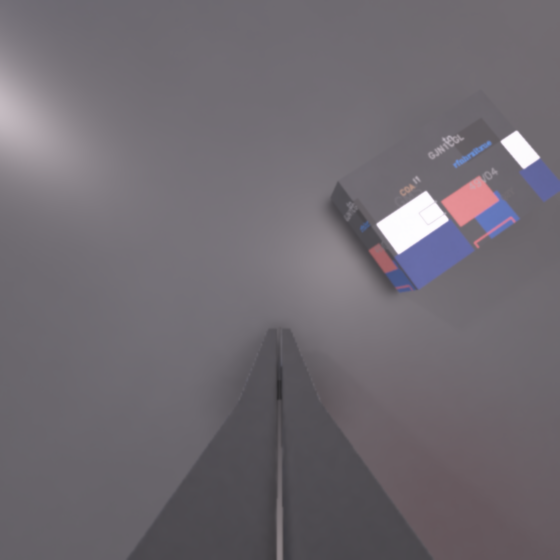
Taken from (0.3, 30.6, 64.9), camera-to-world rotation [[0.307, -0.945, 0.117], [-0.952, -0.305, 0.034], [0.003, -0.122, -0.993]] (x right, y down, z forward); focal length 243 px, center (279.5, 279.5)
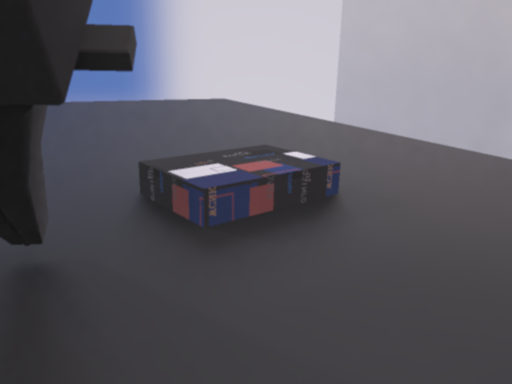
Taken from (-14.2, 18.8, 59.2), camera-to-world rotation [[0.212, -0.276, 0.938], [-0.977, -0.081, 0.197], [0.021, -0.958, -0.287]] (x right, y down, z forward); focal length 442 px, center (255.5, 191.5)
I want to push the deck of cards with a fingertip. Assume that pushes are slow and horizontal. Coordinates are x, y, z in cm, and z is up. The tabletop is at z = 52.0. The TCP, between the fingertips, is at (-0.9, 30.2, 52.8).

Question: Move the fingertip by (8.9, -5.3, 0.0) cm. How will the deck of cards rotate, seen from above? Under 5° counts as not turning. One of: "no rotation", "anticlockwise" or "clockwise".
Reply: no rotation

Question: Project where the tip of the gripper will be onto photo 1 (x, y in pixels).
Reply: (426, 203)
